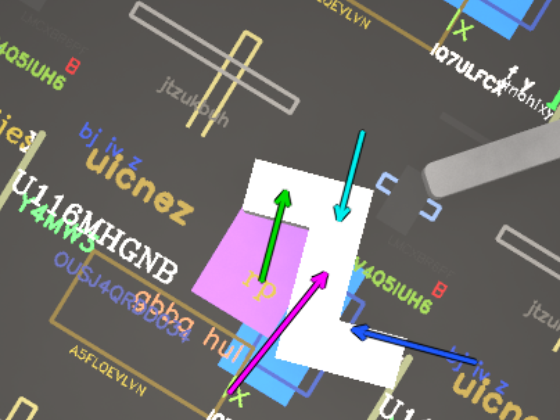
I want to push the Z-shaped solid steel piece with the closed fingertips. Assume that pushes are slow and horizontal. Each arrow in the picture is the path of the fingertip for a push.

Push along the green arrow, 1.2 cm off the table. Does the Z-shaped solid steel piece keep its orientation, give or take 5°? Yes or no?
No
